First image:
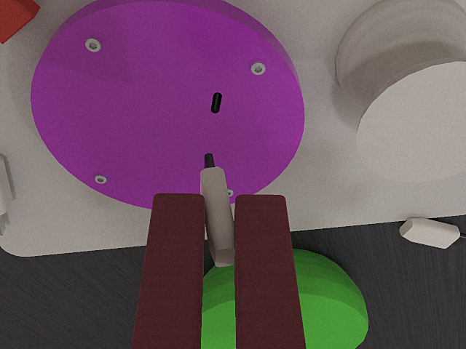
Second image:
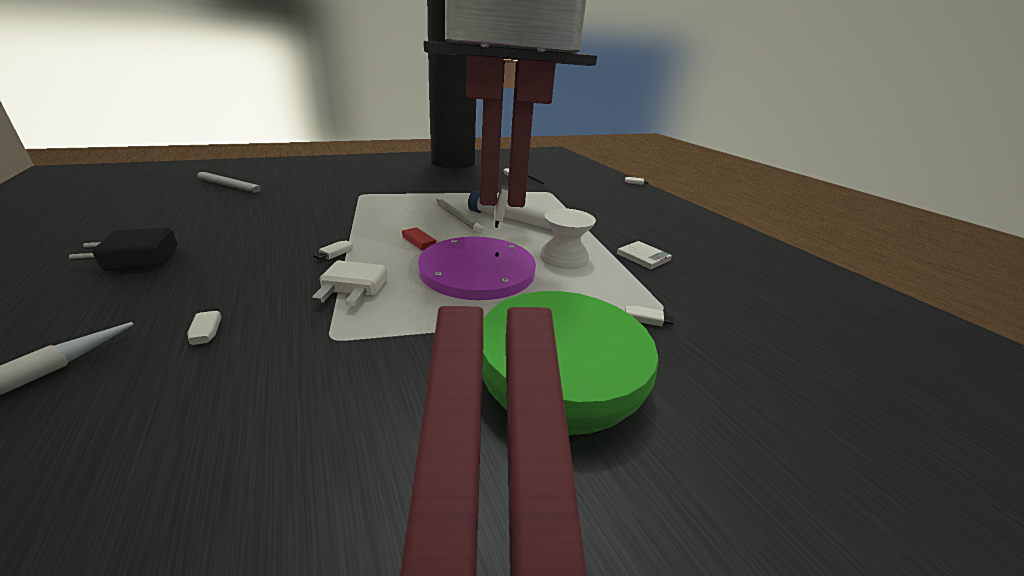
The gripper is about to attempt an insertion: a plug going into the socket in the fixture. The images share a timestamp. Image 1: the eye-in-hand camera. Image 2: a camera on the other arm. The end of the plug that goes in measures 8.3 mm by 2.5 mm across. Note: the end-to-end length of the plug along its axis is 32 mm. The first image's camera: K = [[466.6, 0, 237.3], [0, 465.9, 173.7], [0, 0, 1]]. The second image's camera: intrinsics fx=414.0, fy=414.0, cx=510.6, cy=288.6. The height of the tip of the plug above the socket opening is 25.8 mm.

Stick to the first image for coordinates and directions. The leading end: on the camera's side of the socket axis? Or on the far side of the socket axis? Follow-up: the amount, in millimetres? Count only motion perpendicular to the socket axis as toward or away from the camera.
Far side, 1 mm
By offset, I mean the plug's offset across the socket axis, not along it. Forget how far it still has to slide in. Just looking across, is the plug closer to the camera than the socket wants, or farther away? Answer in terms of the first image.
farther away
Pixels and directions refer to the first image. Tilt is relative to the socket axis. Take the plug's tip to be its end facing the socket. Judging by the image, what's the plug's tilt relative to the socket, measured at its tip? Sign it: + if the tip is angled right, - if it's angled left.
-9°
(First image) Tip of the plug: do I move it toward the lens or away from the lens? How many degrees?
Away from the lens, 5°
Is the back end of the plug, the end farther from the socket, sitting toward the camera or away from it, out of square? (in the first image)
Away from it
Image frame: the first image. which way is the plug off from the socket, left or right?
left
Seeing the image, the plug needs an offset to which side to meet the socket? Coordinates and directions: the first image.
The right
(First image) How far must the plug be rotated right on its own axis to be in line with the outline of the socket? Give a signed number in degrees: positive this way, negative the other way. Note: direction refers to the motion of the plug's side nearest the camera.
7
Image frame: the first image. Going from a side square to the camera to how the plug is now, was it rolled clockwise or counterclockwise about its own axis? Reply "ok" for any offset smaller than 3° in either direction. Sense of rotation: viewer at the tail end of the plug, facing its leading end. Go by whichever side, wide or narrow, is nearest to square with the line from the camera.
Clockwise
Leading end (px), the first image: [208, 161]
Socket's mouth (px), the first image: [216, 103]
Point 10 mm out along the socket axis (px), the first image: [215, 122]
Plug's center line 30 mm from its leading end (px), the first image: [223, 251]
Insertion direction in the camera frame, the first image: [-0.01, -0.73, 0.68]
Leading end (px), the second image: [496, 225]
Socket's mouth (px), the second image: [497, 254]
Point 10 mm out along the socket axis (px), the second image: [497, 243]
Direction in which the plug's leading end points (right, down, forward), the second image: [-0.23, 0.79, 0.56]
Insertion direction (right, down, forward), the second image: [-0.06, 0.86, 0.51]
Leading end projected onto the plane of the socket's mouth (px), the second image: [494, 255]
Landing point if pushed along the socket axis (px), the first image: [210, 106]
